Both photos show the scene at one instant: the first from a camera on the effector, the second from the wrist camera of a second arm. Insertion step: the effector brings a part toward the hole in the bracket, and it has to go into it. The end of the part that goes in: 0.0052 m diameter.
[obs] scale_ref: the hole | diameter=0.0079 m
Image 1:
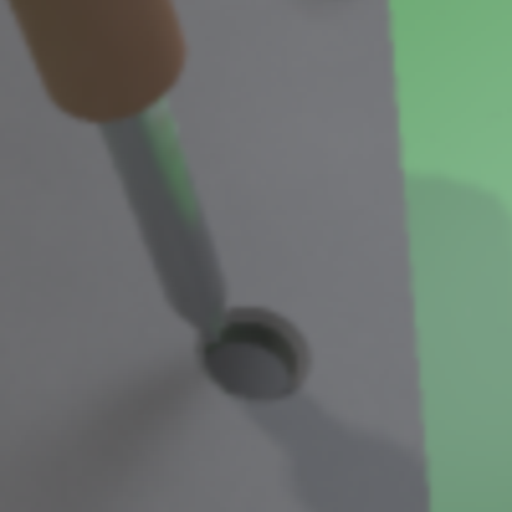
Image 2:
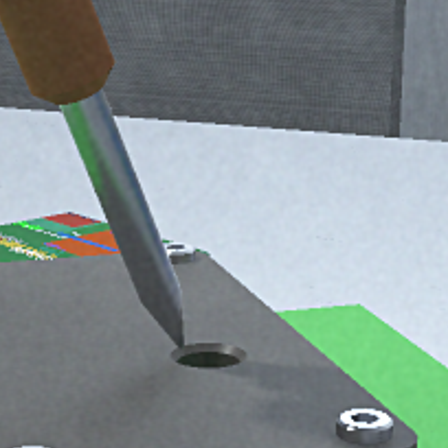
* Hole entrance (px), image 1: (253, 353)
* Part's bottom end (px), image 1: (215, 339)
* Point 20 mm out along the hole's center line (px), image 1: (304, 200)
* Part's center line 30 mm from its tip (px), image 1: (134, 120)
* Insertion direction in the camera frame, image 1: [-0.06, 0.51, 0.86]
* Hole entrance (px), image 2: (208, 355)
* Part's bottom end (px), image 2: (181, 346)
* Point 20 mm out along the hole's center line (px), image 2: (208, 198)
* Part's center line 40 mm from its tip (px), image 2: (60, 47)
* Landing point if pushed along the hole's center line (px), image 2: (181, 357)
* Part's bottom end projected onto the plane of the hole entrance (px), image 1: (212, 349)

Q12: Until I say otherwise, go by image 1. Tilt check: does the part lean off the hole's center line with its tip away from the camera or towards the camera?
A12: Away

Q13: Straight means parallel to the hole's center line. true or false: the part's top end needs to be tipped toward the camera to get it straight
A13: false

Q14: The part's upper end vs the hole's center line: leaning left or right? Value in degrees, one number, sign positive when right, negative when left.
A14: -19

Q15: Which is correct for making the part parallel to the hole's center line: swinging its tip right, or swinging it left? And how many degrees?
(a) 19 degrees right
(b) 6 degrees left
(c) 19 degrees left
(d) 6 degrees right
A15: c

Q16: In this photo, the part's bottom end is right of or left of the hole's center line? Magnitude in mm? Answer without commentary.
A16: Left, 3.3 mm
